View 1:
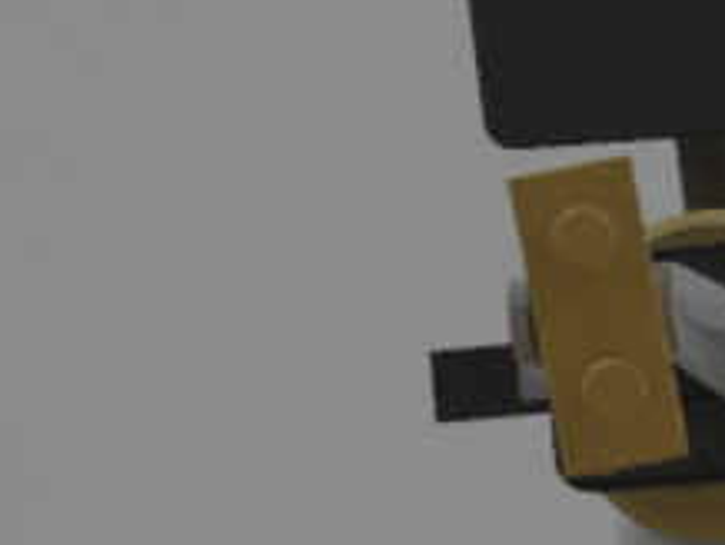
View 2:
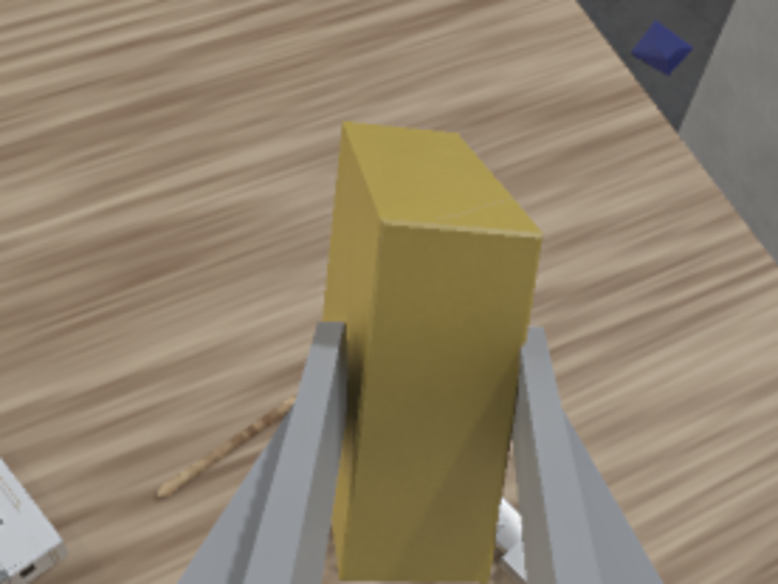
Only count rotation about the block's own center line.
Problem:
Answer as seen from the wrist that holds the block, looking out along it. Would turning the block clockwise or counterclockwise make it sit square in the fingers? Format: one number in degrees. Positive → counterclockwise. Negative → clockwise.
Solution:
6
